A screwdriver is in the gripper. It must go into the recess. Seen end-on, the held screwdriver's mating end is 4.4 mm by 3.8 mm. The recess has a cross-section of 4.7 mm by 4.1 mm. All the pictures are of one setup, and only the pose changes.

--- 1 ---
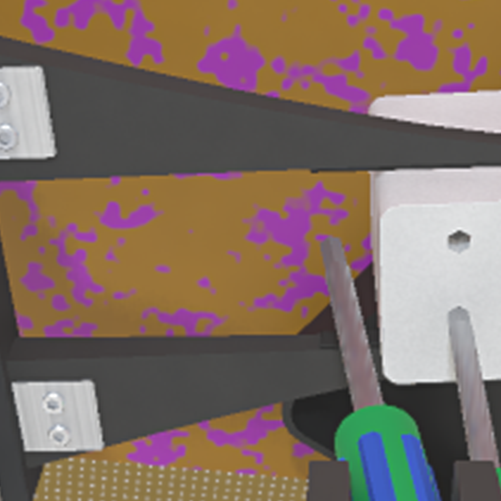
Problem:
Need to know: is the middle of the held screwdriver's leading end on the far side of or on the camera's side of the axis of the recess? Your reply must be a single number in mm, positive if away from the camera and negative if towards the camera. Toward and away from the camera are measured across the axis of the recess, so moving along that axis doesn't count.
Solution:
-3.5

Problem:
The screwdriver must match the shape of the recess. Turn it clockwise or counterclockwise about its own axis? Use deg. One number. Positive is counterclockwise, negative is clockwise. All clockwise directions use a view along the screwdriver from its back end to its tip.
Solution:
-11
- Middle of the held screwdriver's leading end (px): (331, 246)
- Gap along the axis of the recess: 2.2 mm

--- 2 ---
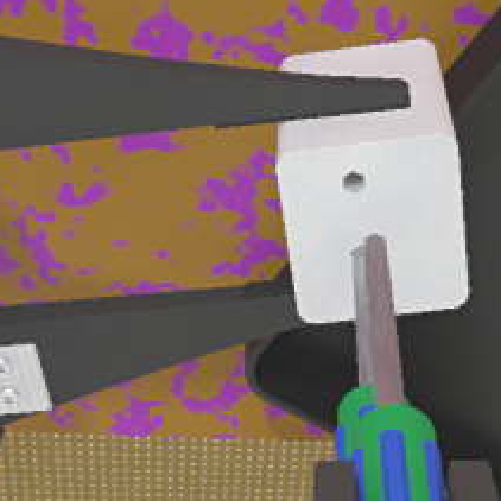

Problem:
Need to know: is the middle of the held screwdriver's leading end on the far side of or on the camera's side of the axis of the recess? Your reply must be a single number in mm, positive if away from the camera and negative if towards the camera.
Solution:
+2.5

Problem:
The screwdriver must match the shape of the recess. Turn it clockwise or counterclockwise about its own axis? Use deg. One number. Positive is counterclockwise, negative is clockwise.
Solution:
+7
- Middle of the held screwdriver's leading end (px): (374, 243)
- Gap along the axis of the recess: 20.6 mm

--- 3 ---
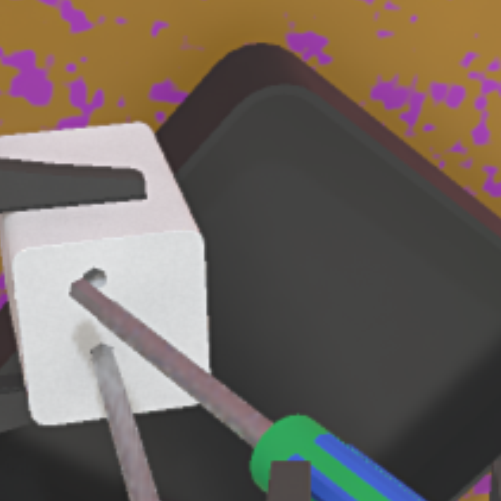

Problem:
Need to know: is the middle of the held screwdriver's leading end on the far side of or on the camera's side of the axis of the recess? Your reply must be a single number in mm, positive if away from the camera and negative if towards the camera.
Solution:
-4.8

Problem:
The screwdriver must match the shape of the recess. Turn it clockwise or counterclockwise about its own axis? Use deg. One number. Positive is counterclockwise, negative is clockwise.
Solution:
+20
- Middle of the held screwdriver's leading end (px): (79, 289)
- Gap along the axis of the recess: 10.8 mm

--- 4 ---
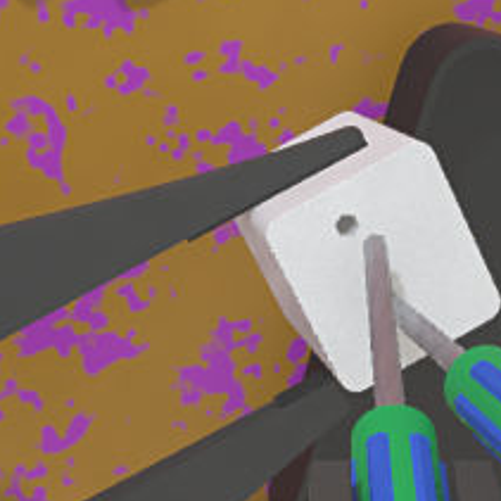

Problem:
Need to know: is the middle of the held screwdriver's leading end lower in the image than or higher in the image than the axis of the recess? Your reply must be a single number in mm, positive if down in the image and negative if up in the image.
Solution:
+2.1

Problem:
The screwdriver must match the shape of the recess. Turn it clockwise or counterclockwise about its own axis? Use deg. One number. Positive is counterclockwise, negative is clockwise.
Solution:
+4
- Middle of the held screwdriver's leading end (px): (375, 243)
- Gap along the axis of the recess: 6.6 mm

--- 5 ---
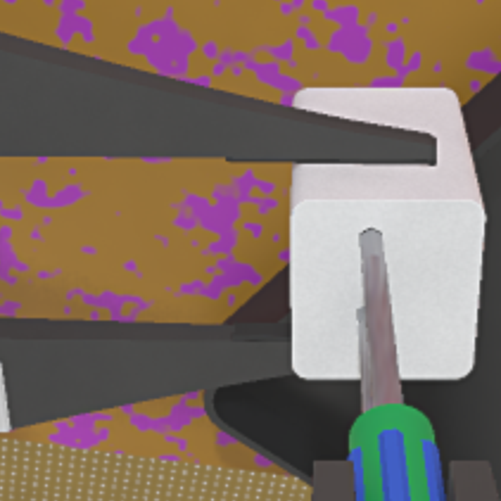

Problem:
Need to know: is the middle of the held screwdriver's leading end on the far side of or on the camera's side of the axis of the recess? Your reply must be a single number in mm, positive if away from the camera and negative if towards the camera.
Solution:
0.0

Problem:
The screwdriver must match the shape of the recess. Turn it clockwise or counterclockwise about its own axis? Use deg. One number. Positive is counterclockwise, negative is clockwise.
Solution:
0
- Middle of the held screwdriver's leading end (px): (371, 239)
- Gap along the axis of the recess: 0.2 mm

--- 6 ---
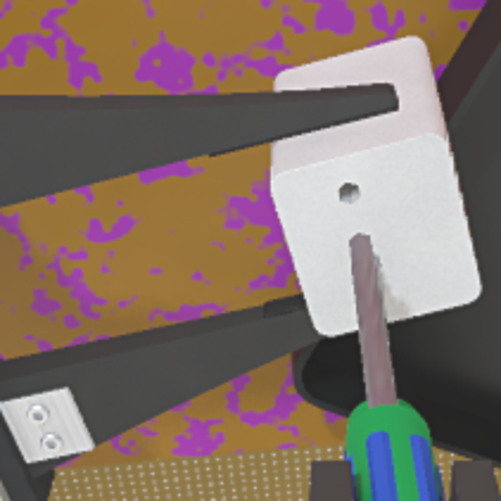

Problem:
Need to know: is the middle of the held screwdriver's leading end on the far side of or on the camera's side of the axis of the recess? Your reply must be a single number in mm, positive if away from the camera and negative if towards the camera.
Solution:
+0.2

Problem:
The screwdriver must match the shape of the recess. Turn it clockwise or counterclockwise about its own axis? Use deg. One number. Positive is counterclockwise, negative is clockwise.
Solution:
+1
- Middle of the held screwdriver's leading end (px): (360, 242)
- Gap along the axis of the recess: 19.7 mm

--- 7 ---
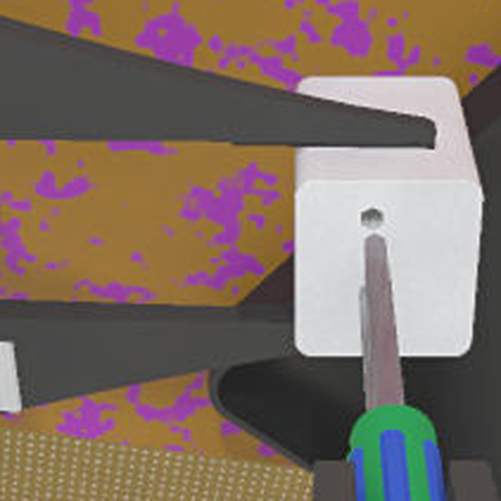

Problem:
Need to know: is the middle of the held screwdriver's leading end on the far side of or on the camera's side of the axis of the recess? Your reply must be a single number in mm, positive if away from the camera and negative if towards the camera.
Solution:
0.0

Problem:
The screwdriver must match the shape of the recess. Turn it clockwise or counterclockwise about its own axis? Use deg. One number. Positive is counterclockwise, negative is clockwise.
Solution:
0
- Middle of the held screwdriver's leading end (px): (374, 243)
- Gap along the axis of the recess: 9.8 mm

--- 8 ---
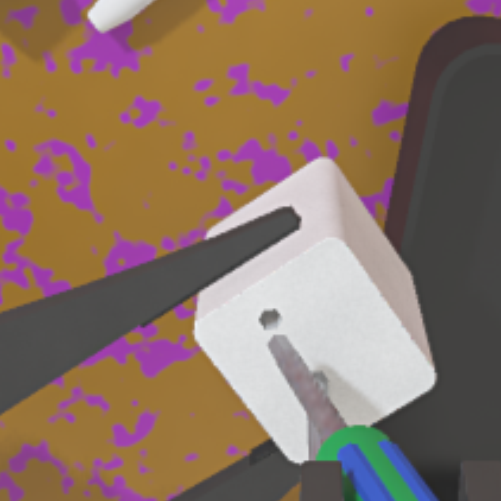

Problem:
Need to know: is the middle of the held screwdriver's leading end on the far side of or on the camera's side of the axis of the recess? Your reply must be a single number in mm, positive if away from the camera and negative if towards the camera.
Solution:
+0.7

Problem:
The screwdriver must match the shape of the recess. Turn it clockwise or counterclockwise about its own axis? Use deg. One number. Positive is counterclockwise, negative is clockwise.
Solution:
+11
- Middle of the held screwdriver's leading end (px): (278, 344)
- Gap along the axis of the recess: 10.1 mm
